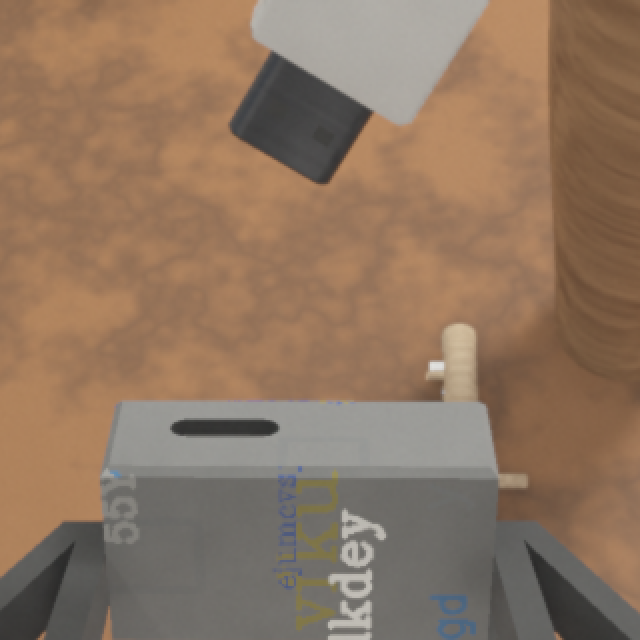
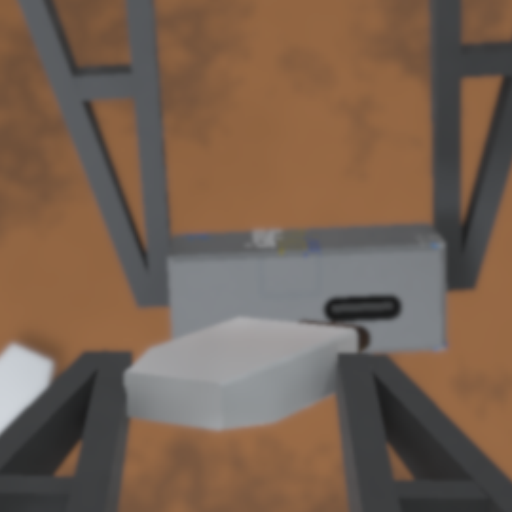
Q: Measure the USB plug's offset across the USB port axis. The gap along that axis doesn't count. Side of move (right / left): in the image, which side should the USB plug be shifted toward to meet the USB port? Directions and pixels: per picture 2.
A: Right
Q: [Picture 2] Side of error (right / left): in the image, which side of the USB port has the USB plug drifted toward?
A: Left
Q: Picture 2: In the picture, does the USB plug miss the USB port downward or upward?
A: It misses upward in the picture.
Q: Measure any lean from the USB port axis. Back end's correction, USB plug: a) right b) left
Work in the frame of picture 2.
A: a
